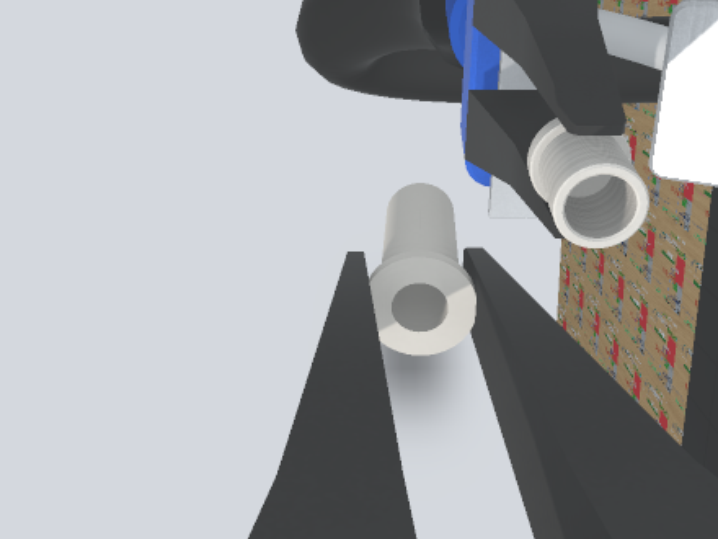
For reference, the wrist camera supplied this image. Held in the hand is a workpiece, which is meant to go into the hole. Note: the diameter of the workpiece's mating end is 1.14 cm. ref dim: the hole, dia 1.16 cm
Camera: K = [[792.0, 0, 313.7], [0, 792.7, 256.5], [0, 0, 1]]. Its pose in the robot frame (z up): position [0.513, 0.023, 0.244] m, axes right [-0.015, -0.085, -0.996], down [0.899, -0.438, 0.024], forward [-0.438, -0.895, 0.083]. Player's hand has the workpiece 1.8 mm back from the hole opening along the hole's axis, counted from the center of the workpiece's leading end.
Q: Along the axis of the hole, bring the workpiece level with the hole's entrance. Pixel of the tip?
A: (420, 209)

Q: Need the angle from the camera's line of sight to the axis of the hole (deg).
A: 27

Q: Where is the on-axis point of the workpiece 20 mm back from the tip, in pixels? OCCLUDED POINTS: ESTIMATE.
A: (419, 268)

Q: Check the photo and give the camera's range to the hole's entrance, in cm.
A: 14.1 cm

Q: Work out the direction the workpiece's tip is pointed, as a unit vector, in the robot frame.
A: [-0.79, -0.60, -0.06]

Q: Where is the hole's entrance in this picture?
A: (601, 208)

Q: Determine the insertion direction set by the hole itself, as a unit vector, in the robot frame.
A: [-0.80, -0.60, -0.06]

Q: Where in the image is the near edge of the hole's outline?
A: (595, 176)

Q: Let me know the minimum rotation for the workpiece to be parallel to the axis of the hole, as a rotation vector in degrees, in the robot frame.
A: [0, 0, 0]

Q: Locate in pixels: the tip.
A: (420, 214)

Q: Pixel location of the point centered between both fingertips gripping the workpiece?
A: (412, 274)

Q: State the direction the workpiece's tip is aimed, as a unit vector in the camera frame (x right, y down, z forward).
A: [0.12, -0.45, 0.88]

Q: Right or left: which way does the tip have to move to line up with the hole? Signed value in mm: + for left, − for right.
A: -29.0

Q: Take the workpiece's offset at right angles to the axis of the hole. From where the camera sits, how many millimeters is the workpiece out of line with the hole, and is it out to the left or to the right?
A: 29.0 mm, to the left

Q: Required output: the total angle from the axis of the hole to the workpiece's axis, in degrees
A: 0
